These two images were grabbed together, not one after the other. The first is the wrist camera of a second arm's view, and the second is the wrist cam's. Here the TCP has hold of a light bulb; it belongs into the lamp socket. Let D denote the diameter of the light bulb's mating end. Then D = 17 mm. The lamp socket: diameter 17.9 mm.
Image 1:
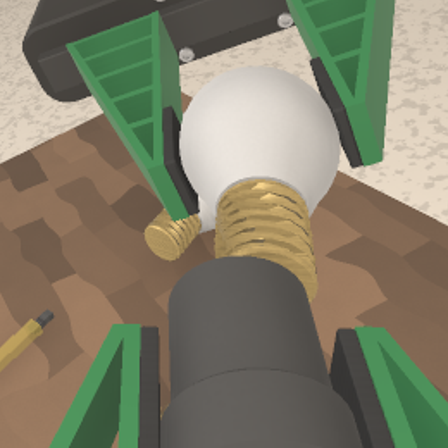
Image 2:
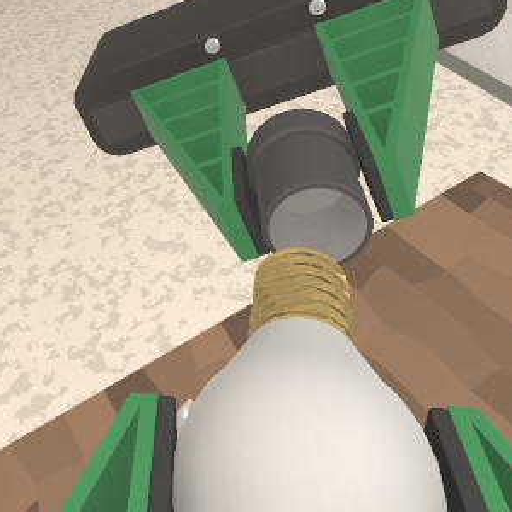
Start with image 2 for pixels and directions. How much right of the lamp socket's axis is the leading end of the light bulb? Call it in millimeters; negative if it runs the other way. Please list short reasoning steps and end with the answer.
Leading end at [300, 281], lamp socket at [317, 228]
Gap along the axis ≈ 7.4 mm
Pushed straight in, it lands at [295, 254]
Its miss has a component of 27.1 px left
Scale that way ≈ 5.38 px/mm
Offset = 27.1 / 5.38 = 5.0 mm
Answer: -5.0

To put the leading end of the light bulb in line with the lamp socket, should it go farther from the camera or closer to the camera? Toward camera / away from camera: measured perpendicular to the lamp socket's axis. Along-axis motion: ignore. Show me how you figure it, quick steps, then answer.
Image 2: leading end at [300, 281], lamp socket at [317, 228]
Image 1: leading end at [265, 286], lamp socket at [237, 304]
Let g be the gap along the axis, d the offset away from image 2's camera, and s the offset to the right in image 2
s ≈ -5.0 mm
In image 2 it looks 8.7 mm out along the axis: 0.62 g + 0.78 d + 0.03 s = 8.7
In image 1 it looks 2.2 mm out along the axis: 0.77 g - 0.64 d + 0.01 s = 2.2
Solving: g = 7.4 mm, d = 5.4 mm
Answer: Closer
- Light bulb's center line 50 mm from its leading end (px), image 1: [255, 109]
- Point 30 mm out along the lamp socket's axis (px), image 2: [349, 358]
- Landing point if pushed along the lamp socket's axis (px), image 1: [273, 326]
